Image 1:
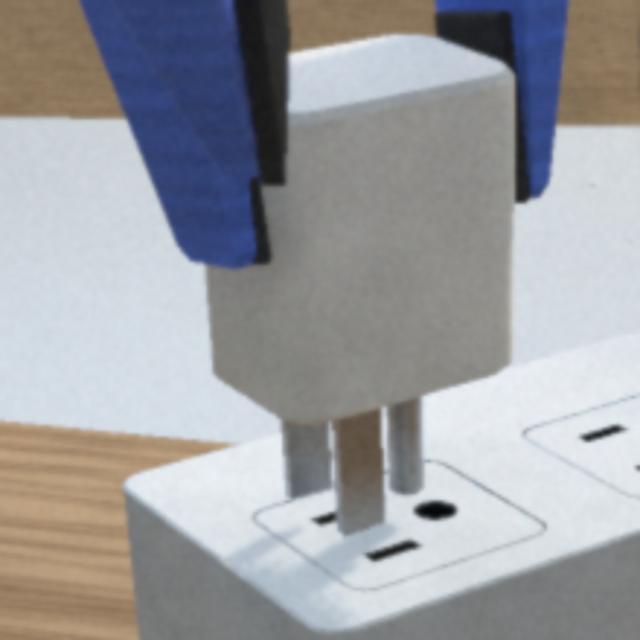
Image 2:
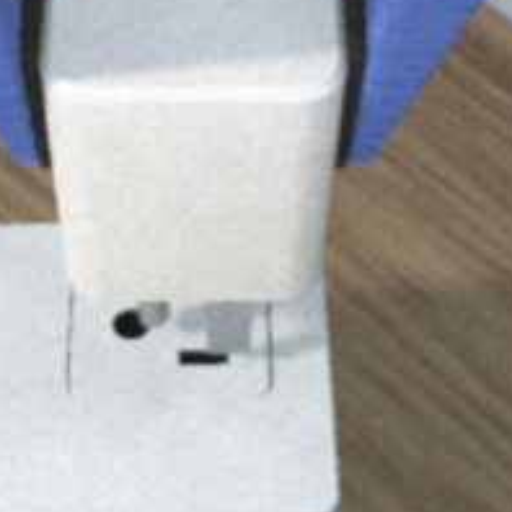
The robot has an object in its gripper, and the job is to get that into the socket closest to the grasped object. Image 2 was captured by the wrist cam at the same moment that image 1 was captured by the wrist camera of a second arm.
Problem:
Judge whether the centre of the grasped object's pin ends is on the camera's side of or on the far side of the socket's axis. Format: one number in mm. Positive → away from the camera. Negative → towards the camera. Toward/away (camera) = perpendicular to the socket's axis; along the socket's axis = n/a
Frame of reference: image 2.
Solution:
-1
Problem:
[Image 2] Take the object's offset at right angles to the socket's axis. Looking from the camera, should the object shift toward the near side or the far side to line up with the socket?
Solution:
Far side
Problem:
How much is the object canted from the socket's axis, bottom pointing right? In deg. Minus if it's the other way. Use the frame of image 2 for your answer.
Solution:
0
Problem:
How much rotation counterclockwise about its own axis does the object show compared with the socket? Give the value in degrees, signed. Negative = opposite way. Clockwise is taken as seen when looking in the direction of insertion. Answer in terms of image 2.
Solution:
-1
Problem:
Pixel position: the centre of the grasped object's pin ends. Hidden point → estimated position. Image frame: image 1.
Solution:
(368,501)
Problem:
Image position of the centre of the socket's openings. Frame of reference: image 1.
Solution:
(398,522)
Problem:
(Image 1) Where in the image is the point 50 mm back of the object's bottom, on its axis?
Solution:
(354,111)
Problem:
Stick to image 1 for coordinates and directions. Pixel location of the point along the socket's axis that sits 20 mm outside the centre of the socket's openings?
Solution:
(394,377)
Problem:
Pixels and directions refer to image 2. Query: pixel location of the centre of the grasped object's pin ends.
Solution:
(193,317)
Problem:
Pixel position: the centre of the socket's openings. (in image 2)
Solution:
(169,324)
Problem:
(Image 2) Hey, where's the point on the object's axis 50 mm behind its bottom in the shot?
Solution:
(193,50)
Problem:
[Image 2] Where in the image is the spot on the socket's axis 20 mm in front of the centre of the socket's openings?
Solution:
(167,235)
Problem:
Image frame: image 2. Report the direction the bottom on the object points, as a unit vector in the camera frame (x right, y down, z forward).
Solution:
[0.00, 0.48, 0.88]
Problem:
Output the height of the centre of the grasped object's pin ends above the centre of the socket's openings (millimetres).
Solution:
3 mm
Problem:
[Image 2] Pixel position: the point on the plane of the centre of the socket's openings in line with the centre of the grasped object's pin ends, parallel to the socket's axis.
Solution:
(193,331)
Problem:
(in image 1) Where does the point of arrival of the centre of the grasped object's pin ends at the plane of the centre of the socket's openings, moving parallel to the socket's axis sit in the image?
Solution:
(369,525)
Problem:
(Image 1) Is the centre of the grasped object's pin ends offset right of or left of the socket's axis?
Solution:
Left
